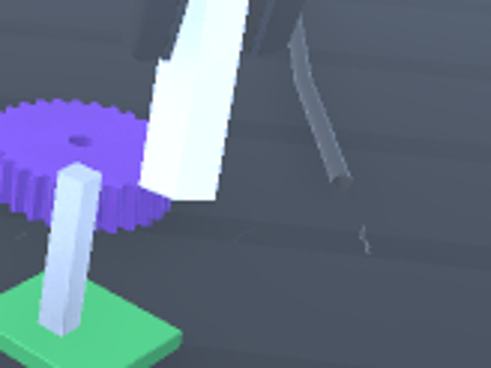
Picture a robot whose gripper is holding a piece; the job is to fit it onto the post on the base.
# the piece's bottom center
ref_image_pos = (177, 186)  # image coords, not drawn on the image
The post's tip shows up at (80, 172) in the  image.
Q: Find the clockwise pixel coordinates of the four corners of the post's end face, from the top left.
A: (57, 171), (77, 161), (102, 174), (83, 184)

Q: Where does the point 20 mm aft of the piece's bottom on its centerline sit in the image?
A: (194, 85)

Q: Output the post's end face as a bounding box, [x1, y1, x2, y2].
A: [57, 161, 102, 184]

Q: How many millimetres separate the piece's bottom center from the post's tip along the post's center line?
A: 7.1 mm

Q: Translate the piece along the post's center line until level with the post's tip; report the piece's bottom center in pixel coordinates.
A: (172, 219)

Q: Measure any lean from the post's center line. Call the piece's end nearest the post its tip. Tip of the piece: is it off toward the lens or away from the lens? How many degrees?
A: Toward the lens, 8°

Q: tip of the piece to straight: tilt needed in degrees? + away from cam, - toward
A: +8°

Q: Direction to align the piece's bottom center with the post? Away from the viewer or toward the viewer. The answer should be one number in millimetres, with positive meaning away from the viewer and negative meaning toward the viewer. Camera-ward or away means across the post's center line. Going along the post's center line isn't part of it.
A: 12.1

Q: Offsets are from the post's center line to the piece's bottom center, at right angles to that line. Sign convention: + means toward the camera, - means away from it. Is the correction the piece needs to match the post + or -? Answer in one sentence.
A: The correction is -.
